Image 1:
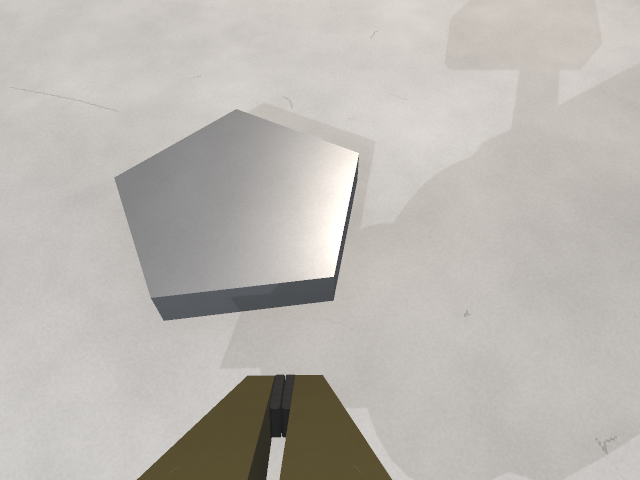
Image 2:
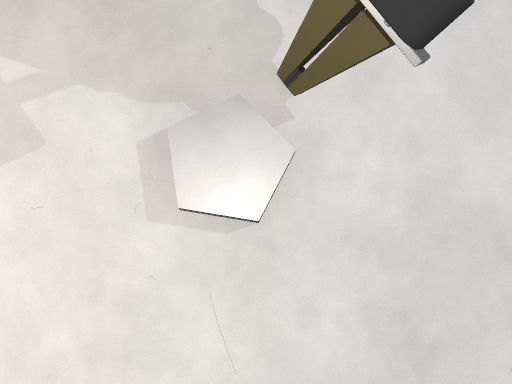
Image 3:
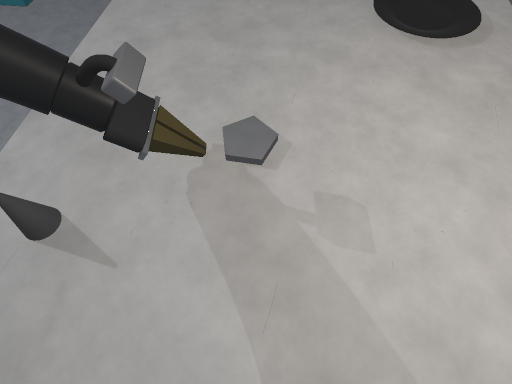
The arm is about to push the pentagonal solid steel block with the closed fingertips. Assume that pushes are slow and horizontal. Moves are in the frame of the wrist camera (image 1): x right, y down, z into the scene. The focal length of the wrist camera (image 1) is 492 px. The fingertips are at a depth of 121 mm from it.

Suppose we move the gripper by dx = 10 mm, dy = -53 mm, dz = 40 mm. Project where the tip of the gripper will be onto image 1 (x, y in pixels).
(325, 188)

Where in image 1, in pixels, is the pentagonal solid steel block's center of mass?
(242, 208)

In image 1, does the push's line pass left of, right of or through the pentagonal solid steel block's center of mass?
Right of it

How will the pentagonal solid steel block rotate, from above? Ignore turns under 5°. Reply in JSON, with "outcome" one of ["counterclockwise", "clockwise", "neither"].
{"outcome": "counterclockwise"}
